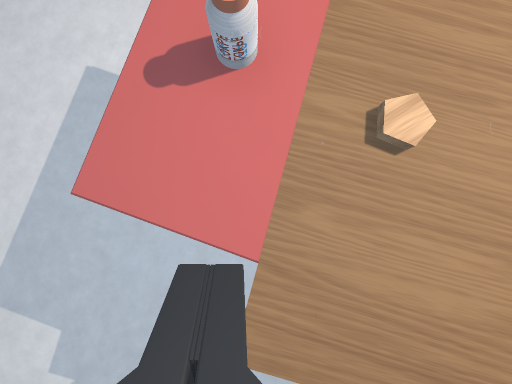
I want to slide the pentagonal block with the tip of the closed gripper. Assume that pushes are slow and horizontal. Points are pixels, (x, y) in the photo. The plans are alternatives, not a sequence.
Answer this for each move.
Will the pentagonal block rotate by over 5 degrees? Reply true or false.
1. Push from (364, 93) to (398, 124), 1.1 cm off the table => true
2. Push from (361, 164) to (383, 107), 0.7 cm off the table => true
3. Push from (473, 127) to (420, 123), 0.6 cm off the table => false
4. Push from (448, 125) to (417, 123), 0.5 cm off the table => false
